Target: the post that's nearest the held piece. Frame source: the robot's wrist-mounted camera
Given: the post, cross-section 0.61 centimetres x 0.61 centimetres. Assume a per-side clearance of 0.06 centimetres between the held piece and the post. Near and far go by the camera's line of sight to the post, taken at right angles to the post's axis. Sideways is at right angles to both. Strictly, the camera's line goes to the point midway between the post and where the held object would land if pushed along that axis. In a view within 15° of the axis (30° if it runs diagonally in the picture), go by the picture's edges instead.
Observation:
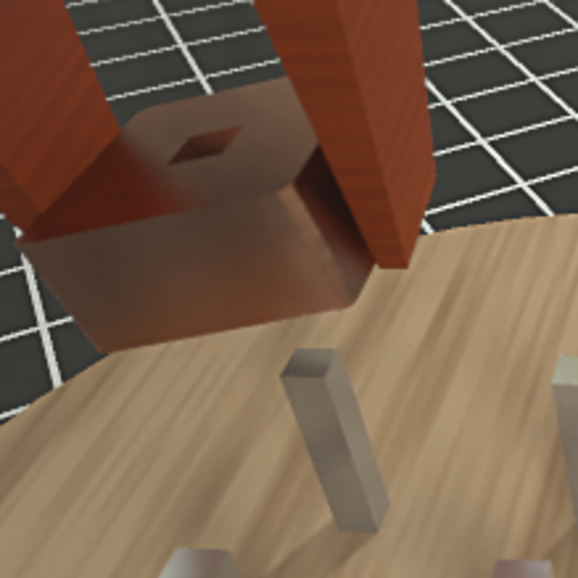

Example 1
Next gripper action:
Tilt the held piece's upper end 11° right and 6° to the near side, pivoting on its lower end. Twist it 3° clockwise, as seen from its upper end. Shift the held piece 3.1 mm to the near side. Then push it straight on.
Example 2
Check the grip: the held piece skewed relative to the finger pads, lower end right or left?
Right
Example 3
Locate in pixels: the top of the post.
(310, 362)
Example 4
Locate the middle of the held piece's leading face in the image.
(272, 254)
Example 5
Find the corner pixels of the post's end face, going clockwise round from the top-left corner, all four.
(296, 348), (339, 349), (324, 377), (279, 376)
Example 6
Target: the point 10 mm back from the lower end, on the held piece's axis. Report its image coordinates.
(231, 187)
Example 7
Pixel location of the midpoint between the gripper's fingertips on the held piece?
(258, 228)
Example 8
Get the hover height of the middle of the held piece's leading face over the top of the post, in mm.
15.8
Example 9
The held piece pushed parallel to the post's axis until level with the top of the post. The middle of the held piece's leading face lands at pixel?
(306, 350)
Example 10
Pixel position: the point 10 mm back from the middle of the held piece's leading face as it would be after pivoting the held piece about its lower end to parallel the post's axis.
(247, 185)
